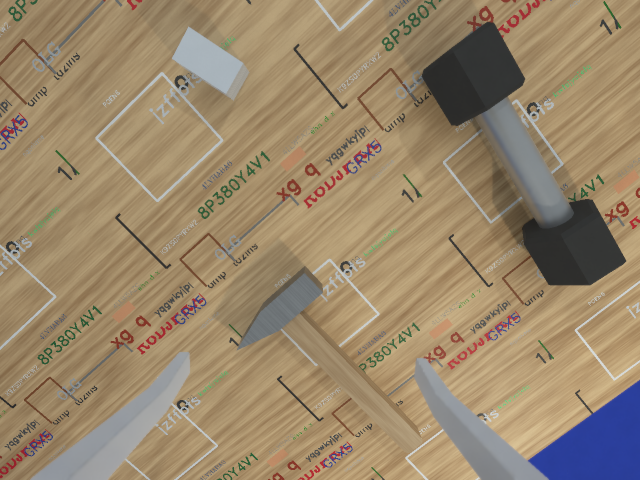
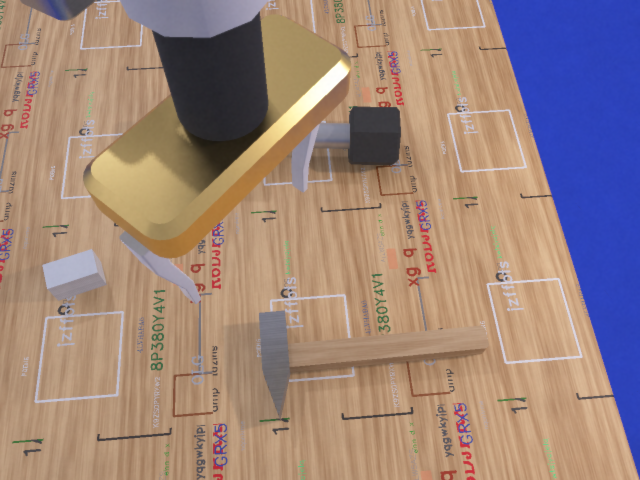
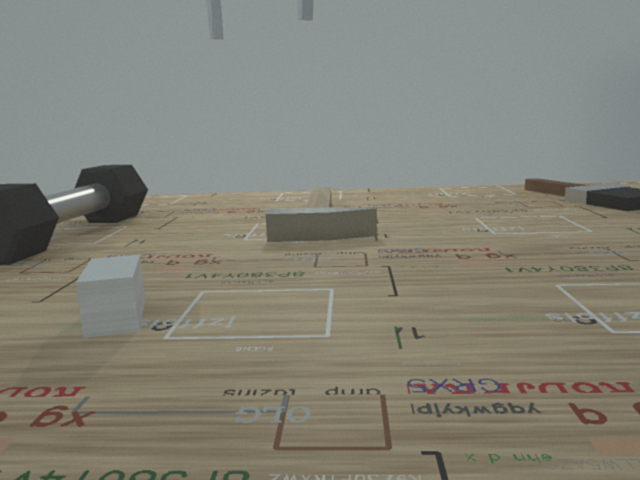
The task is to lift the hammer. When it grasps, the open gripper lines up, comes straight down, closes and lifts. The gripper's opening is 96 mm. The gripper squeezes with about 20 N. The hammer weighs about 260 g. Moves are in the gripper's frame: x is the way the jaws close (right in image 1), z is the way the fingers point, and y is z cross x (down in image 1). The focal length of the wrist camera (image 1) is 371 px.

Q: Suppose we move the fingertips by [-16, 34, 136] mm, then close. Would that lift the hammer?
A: Yes.

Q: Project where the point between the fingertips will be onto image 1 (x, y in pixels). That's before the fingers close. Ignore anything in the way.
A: [285, 314]

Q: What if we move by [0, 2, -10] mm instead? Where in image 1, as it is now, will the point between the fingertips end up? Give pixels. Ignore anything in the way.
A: [302, 383]

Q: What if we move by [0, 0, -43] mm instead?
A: [300, 437]

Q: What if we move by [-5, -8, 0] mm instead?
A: [291, 347]

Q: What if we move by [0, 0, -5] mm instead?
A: [303, 371]

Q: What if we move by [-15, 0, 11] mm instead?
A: [270, 352]

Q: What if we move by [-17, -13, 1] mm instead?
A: [264, 336]

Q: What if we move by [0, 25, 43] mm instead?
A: [303, 366]

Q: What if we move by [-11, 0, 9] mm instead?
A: [278, 354]
